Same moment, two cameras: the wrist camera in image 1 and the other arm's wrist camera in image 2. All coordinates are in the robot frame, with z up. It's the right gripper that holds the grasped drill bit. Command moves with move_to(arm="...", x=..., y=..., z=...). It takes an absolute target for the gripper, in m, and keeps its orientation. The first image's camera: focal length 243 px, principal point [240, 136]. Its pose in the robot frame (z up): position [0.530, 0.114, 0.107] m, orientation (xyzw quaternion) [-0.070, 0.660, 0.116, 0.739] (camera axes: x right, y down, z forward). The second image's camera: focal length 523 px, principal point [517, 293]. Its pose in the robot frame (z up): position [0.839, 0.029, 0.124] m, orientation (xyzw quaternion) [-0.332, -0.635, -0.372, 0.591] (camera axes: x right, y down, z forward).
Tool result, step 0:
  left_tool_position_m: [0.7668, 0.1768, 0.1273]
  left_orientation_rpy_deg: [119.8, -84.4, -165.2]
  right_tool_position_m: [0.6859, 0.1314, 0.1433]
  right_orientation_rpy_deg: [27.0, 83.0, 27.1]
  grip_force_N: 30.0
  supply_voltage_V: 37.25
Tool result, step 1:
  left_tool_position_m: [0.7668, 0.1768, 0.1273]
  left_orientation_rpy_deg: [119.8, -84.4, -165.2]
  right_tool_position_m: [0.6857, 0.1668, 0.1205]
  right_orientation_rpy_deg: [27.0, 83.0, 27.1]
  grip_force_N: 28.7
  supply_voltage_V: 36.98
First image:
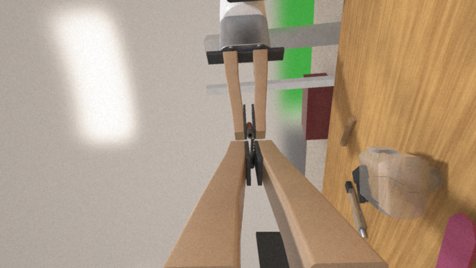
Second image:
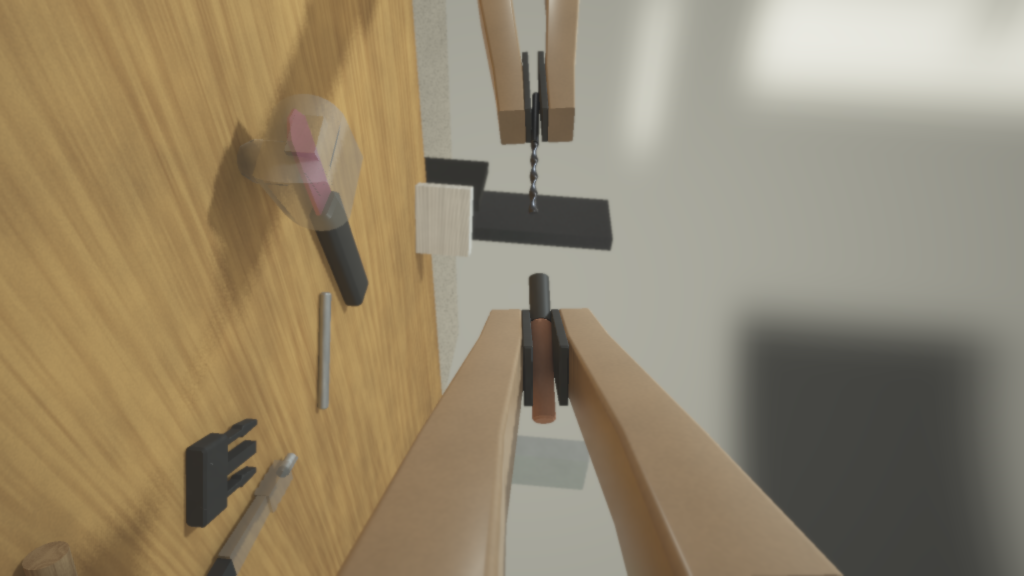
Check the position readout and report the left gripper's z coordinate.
0.1273 m

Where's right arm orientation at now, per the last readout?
[27.0, 83.0, 27.1]
